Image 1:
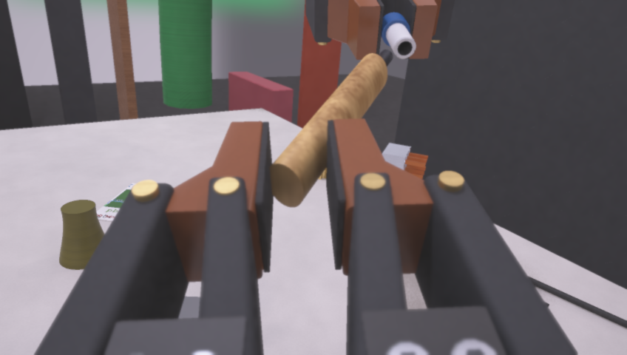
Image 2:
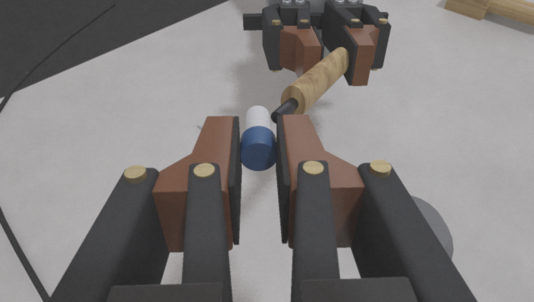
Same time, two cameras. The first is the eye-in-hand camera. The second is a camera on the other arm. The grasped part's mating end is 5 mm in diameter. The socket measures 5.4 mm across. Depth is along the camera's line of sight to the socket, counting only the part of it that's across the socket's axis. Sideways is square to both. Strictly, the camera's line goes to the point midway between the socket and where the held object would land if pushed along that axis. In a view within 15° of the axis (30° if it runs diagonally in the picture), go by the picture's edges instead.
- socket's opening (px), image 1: (404, 48)
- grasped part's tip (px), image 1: (386, 55)
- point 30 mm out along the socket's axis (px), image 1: (426, 85)
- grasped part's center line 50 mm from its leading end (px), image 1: (327, 131)
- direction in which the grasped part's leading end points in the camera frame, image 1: [0.45, -0.62, 0.64]
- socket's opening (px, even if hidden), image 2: (257, 115)
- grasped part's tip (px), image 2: (276, 118)
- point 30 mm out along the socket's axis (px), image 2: (256, 78)
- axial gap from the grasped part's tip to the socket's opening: 1.3 mm
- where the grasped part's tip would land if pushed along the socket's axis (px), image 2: (276, 119)
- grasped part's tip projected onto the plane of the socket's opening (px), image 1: (386, 54)
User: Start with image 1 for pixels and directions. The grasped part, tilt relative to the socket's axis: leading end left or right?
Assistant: right
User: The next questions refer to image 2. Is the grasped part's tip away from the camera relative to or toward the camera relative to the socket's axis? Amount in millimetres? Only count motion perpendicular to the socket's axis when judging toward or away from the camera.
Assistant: away, 2.4 mm
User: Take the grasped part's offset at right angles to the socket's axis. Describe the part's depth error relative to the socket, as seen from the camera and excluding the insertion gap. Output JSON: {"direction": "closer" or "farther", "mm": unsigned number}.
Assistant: {"direction": "farther", "mm": 2.4}
